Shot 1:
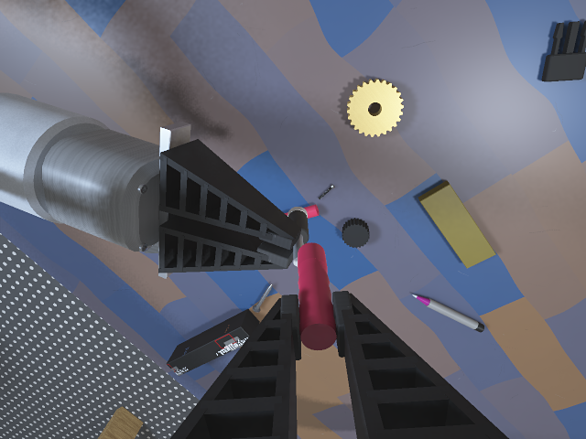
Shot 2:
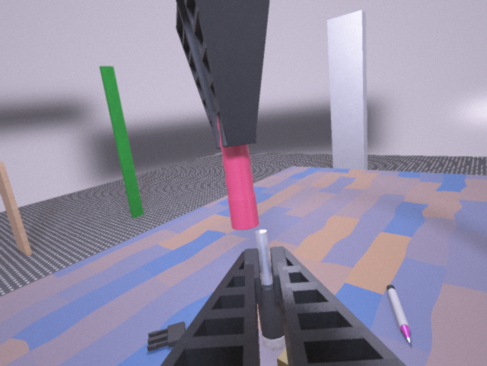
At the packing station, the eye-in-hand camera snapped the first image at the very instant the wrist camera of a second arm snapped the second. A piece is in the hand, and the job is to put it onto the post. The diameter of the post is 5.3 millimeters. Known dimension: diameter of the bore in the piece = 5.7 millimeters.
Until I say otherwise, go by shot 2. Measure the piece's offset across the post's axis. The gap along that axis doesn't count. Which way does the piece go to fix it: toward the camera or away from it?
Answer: Toward the camera, 4.9 mm.
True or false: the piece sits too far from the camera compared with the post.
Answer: True
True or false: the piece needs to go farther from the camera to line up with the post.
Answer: False
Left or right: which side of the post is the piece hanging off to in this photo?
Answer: left
